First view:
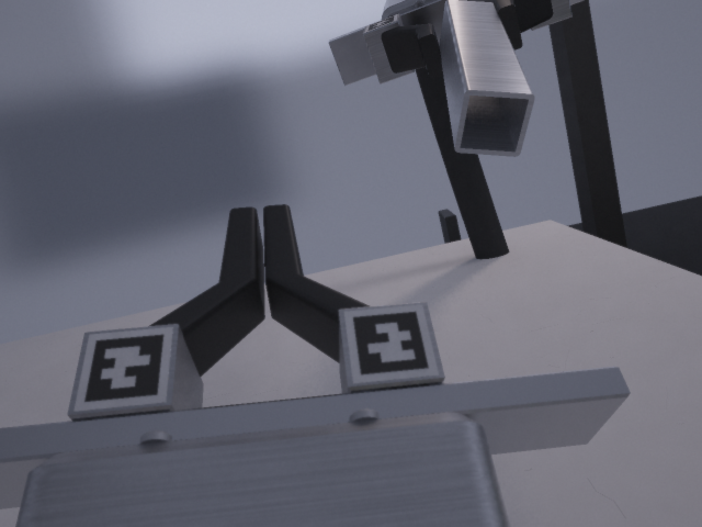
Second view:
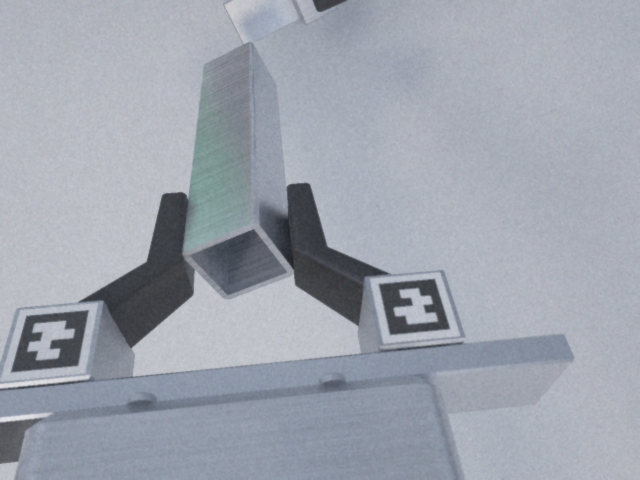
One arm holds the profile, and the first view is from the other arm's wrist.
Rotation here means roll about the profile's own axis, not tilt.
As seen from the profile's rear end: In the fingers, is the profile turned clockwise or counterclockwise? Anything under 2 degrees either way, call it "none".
Counterclockwise
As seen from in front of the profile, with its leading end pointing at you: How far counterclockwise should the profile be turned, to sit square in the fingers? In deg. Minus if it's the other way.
24
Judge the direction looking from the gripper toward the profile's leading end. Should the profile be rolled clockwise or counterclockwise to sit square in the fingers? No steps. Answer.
Clockwise
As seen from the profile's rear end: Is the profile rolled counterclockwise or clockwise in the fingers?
Counterclockwise
